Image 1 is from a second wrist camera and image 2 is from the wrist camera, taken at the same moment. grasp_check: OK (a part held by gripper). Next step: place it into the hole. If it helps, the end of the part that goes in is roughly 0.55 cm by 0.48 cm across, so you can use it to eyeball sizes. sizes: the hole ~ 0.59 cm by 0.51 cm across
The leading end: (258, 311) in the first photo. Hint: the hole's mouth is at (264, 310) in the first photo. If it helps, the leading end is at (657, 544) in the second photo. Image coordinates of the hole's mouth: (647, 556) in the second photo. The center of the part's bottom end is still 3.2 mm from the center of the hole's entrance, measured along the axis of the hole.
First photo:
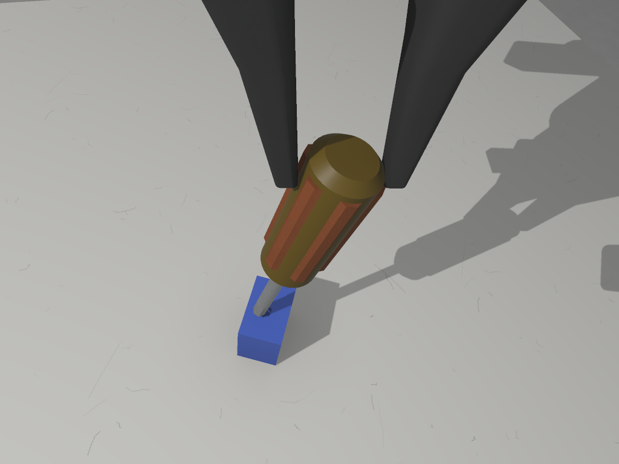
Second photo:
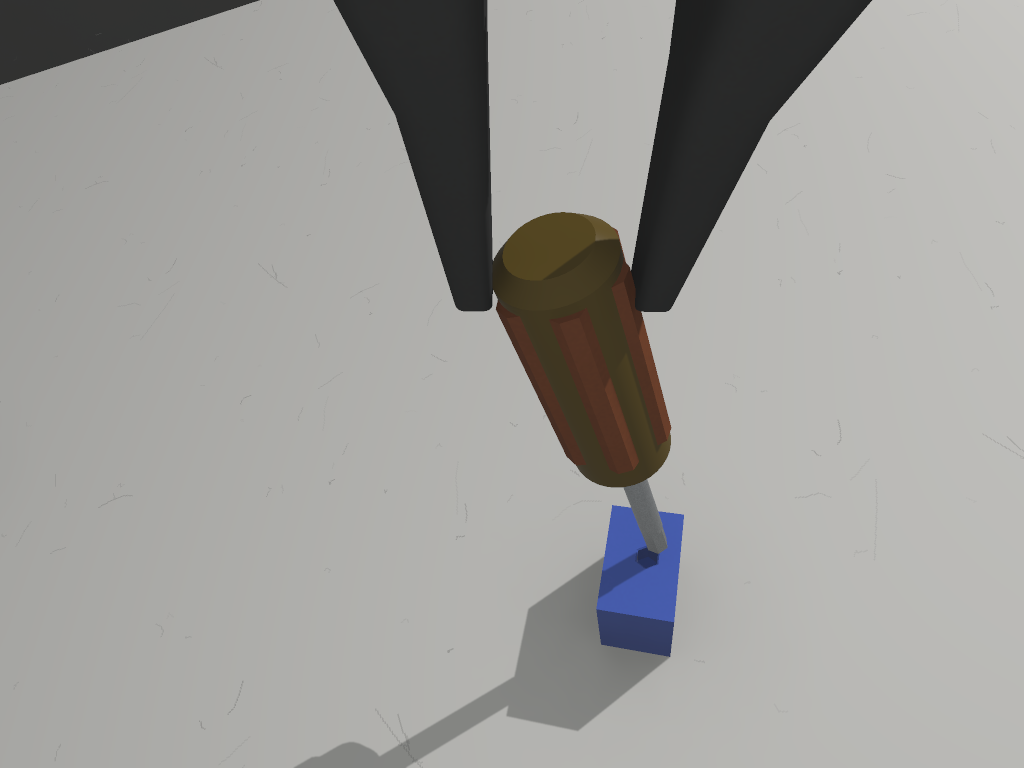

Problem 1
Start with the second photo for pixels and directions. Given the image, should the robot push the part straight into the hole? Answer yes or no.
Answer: No. Tilt the part's upper end 10° to the right, pivoting on its leading end. Twist it 12° clockwise, as seen from its upper end. Shift the part 2 mm to the left and 2 mm toward the viewer. Then guide it straight in.
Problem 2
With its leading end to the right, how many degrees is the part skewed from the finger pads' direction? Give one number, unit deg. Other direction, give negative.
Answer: +18
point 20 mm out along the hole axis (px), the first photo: (268, 290)
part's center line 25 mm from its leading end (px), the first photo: (273, 287)
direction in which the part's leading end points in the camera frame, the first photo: [-0.31, 0.50, 0.81]
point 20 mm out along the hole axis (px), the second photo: (648, 522)
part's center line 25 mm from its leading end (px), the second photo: (640, 497)
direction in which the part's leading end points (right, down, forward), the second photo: [0.30, 0.59, 0.75]
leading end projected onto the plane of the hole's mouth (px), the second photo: (657, 549)
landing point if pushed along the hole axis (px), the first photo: (258, 314)
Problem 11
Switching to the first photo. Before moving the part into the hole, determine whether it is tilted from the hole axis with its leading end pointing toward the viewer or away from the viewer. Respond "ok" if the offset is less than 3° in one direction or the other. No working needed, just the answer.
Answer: ok
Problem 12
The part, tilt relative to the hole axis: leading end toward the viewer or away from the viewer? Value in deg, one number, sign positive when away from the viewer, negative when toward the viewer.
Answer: +1
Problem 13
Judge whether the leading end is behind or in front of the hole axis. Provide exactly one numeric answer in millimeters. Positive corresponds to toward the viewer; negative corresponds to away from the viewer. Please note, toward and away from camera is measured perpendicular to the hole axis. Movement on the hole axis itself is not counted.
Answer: +2
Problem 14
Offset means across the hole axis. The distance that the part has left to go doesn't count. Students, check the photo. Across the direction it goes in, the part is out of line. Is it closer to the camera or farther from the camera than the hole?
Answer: Closer
